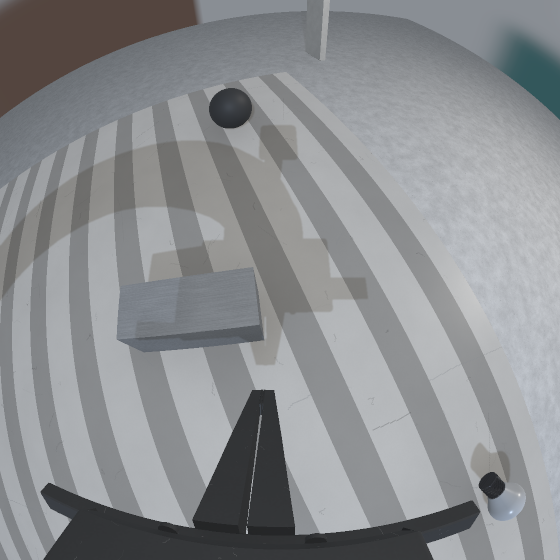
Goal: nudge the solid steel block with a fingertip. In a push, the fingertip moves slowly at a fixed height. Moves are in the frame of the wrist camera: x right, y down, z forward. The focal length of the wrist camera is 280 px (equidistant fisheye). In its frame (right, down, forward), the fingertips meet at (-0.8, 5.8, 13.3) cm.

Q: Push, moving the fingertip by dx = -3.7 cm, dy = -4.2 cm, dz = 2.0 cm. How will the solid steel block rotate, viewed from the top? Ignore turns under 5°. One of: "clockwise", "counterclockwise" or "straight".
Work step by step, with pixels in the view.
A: The push goes from (263, 394) to (200, 308).
In the view, it goes mostly up.
The center of mass is at (191, 314).
The push's line passes right of the center of mass.
Pushing up, right of the center of mass, turns it counterclockwise.
Answer: counterclockwise
